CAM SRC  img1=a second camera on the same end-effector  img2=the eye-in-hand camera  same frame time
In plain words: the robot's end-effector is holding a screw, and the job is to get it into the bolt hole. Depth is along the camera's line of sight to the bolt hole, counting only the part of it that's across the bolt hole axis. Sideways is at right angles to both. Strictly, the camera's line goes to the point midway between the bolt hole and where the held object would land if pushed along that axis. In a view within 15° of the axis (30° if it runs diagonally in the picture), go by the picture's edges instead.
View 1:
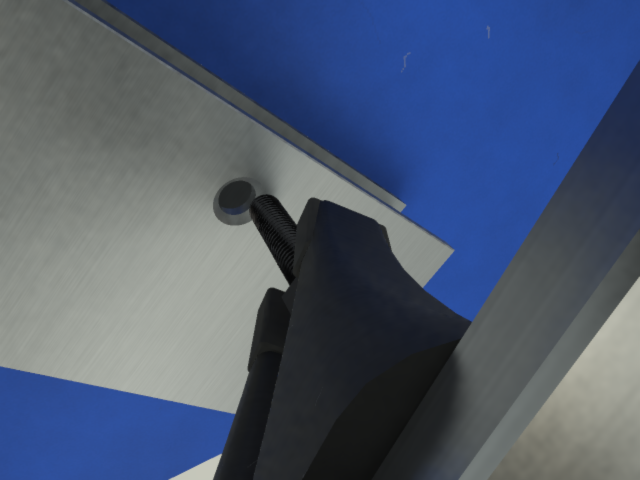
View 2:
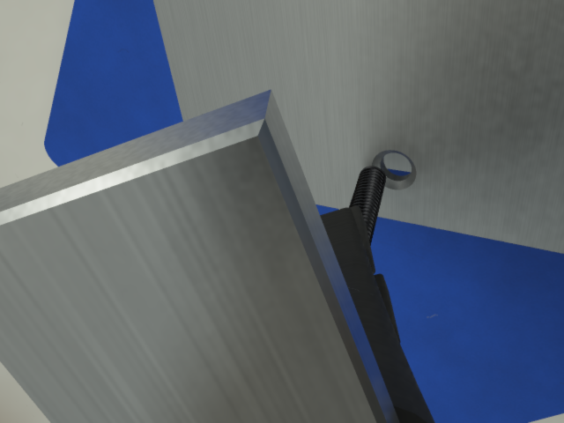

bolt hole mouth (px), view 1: [239, 201]
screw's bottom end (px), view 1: [264, 209]
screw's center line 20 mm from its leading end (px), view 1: [288, 245]
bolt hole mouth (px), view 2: [393, 170]
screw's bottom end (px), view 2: [372, 176]
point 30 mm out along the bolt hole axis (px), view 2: [354, 231]
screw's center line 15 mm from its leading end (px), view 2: [363, 209]
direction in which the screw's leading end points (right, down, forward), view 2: [0.29, -0.62, 0.73]
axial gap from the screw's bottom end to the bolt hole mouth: 2 mm
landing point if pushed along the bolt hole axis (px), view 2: [375, 173]
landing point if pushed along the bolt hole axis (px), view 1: [261, 204]

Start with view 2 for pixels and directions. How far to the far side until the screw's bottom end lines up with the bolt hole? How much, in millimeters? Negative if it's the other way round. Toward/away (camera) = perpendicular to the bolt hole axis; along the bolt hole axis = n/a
-4

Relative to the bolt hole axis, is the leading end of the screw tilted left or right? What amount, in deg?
left, 11°
